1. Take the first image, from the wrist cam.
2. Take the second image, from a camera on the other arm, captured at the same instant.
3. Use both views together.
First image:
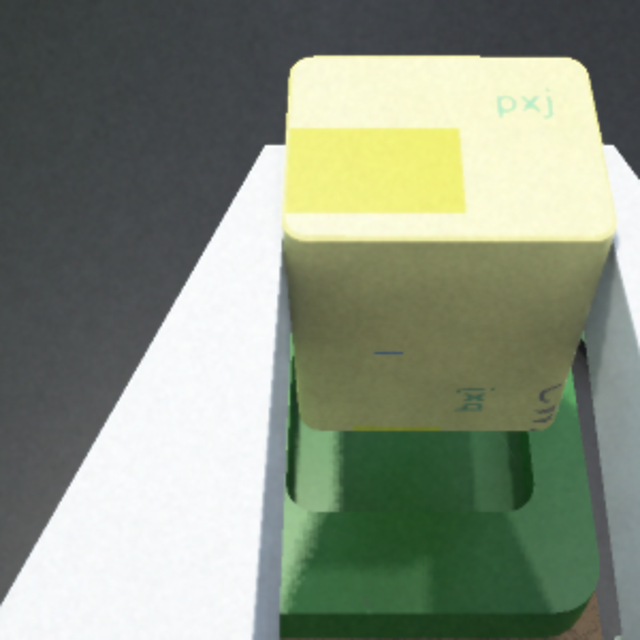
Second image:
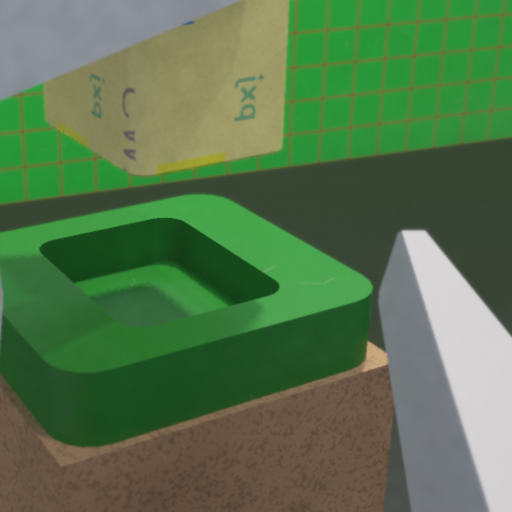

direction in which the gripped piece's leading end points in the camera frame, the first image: [0.00, 0.65, 0.76]
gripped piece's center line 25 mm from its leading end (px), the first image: (432, 257)
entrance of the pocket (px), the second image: (153, 266)
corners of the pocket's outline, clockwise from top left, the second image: (31, 244), (173, 214), (290, 290), (128, 332)
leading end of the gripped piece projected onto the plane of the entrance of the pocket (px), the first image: (416, 418)
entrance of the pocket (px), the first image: (407, 419)
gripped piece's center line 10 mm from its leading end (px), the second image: (157, 81)
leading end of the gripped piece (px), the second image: (157, 134)
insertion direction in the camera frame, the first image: [0.00, 0.66, 0.76]
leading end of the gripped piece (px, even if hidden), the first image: (423, 344)
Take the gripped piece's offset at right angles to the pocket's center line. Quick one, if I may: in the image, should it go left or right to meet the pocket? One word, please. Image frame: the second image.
left
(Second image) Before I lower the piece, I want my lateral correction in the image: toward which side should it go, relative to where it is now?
The left.
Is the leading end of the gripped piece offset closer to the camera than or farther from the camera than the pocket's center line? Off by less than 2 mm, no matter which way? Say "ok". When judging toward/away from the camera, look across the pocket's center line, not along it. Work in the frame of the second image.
ok
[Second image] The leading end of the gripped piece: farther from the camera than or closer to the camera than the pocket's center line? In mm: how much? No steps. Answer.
1 mm closer
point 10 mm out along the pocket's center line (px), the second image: (153, 218)
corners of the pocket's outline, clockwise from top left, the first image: (292, 337), (517, 337), (537, 511), (284, 511)
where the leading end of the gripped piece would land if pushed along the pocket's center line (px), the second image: (158, 269)
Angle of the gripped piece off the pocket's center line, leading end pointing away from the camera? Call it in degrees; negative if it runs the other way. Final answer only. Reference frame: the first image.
0
